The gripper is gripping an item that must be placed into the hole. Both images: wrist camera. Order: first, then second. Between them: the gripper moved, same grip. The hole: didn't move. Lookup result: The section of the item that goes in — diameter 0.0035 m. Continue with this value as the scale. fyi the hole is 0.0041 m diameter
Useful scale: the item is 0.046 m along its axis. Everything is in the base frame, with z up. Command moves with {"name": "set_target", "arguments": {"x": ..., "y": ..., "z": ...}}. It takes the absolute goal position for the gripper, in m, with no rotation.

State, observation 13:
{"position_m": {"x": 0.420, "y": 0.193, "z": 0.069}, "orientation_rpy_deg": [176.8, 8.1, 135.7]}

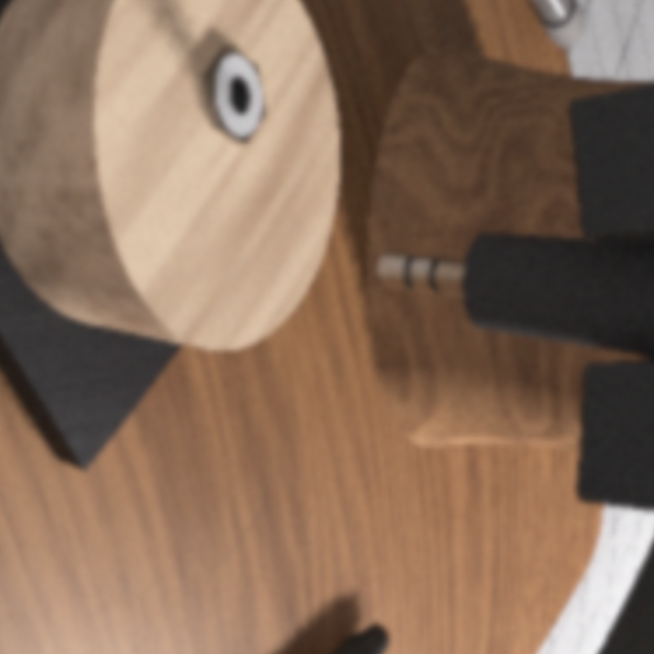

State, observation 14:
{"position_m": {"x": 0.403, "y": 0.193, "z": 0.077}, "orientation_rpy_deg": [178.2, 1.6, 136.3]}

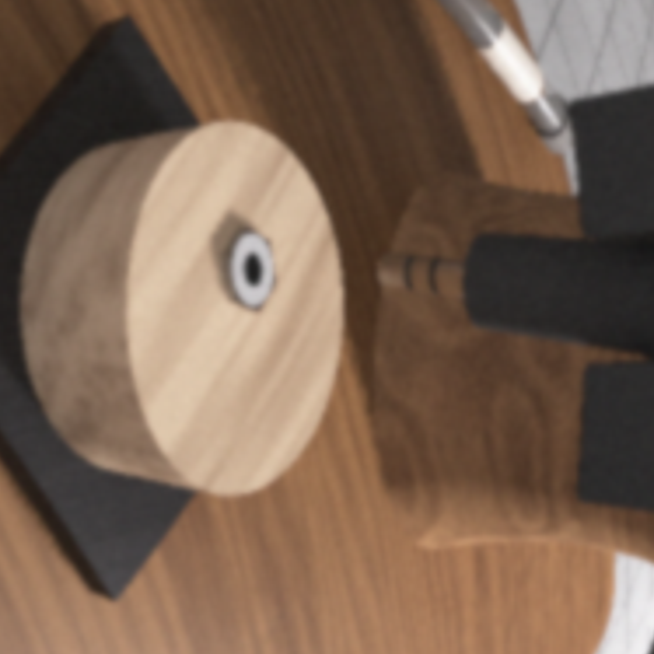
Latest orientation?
[178.2, 1.6, 136.3]
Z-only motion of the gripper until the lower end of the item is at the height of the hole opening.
{"name": "set_target", "arguments": {"x": 0.403, "y": 0.193, "z": 0.058}}
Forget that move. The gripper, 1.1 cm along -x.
{"name": "set_target", "arguments": {"x": 0.392, "y": 0.193, "z": 0.077}}
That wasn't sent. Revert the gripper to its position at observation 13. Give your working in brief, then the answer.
Now at {"x": 0.403, "y": 0.193, "z": 0.077}
Move by {"x": 0.017, "y": 0.000, "z": -0.008}
x: 0.403 + 0.017 = 0.420
y: 0.193 + 0.000 = 0.193
z: 0.077 - 0.008 = 0.069
Final answer: {"name": "set_target", "arguments": {"x": 0.420, "y": 0.193, "z": 0.069}}
